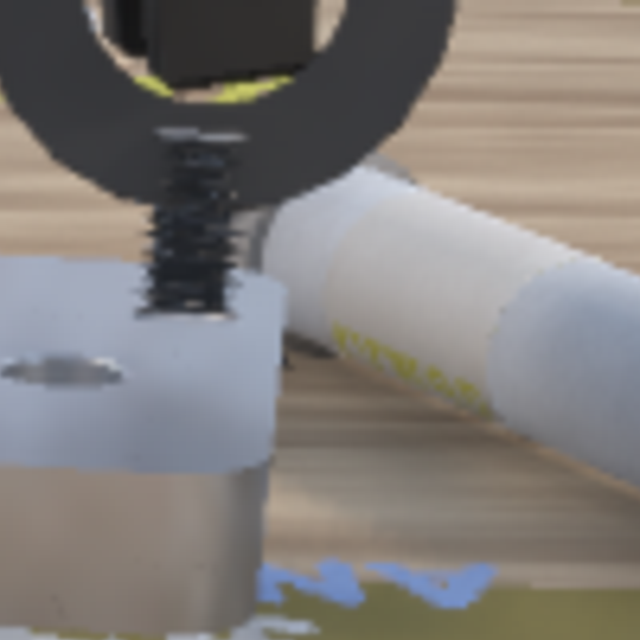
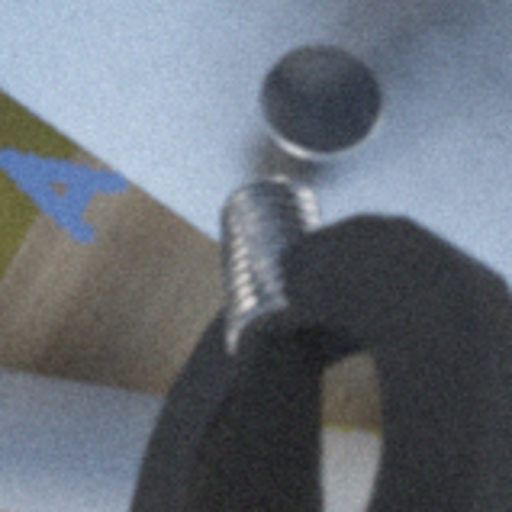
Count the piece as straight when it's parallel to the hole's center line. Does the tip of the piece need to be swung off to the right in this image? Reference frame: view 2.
Yes.
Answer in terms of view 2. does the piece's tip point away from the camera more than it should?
no
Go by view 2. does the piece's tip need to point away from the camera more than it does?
yes
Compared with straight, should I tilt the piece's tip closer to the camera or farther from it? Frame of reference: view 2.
Farther from the camera.
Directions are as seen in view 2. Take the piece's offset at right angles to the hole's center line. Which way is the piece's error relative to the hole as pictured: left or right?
Left
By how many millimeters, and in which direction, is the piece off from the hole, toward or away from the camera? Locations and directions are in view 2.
8.0 mm away from the camera
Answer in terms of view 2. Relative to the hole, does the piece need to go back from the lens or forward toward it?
Forward toward the lens, 8.0 mm.
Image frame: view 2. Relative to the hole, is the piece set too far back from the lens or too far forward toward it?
Too far back from the lens, 8.0 mm.
